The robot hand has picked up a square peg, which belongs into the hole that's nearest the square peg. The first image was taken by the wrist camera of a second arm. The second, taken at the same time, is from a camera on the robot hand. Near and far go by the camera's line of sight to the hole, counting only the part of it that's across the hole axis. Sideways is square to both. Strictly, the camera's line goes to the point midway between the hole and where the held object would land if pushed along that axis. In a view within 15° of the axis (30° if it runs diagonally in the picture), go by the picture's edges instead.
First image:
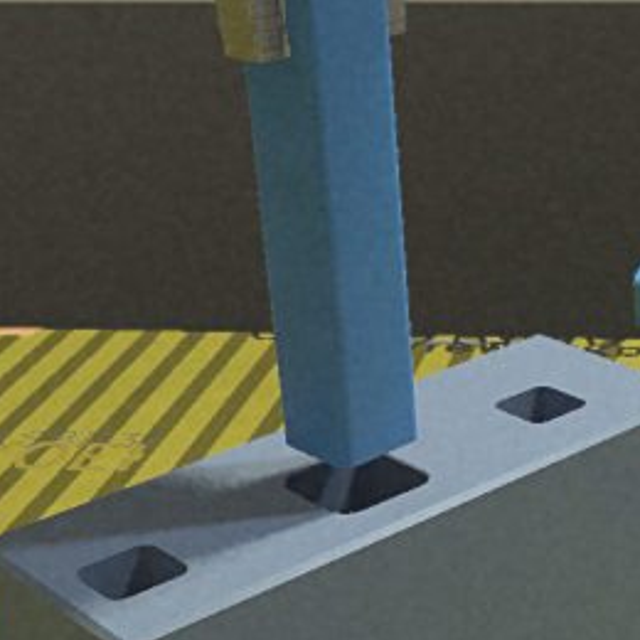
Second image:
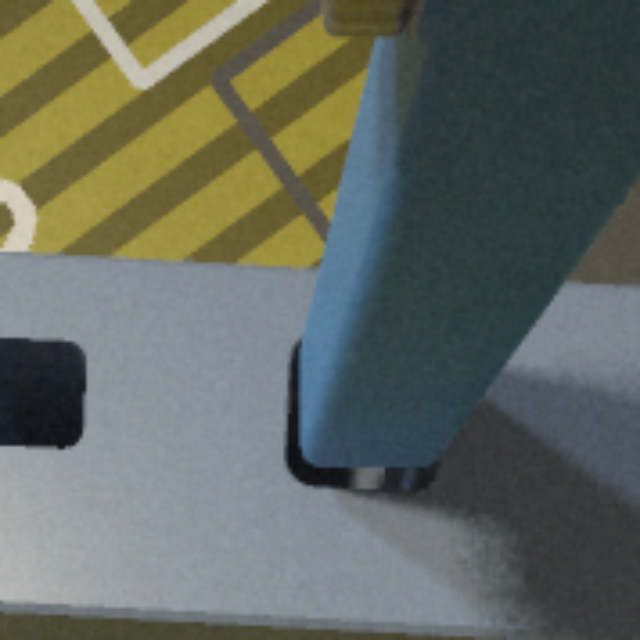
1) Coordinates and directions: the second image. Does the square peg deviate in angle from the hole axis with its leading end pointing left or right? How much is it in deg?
1 degree right
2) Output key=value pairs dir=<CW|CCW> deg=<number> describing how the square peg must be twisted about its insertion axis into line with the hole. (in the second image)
dir=CW deg=3
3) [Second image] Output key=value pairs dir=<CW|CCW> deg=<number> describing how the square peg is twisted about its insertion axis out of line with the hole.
dir=CCW deg=3
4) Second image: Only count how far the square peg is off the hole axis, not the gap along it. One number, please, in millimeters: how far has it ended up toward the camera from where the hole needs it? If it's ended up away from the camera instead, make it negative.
+1.1 mm
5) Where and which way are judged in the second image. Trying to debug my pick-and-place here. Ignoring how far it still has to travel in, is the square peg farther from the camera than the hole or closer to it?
Closer
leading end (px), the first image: x=351, y=439
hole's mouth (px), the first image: x=356, y=479
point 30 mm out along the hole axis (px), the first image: x=342, y=346
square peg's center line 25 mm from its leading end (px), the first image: x=341, y=327
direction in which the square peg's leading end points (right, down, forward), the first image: [0.01, 0.91, 0.42]
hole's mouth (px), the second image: x=365, y=411
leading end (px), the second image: x=371, y=396
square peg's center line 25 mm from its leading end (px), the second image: x=405, y=320
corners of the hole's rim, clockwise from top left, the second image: x=293, y=330, x=446, y=338, x=437, y=492, x=284, y=484
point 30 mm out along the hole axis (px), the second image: x=405, y=327
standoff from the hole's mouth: 8.8 mm
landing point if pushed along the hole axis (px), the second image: x=361, y=417
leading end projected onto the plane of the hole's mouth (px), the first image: x=355, y=477
